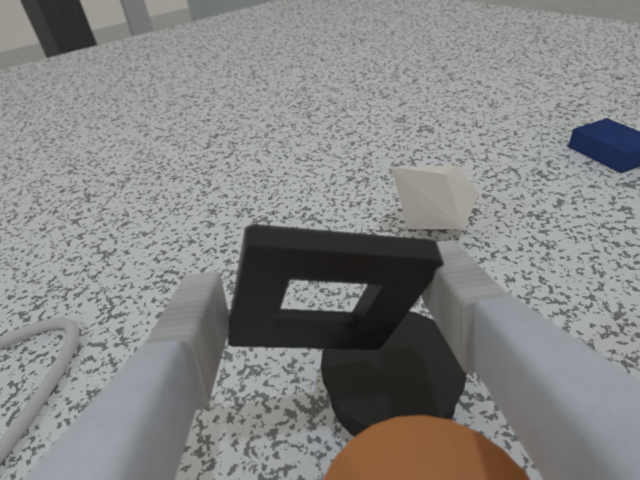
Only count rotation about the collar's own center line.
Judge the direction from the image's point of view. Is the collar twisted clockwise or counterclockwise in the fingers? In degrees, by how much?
clockwise, 18.2°

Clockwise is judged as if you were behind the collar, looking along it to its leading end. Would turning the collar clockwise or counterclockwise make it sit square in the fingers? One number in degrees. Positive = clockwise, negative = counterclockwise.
-18.2
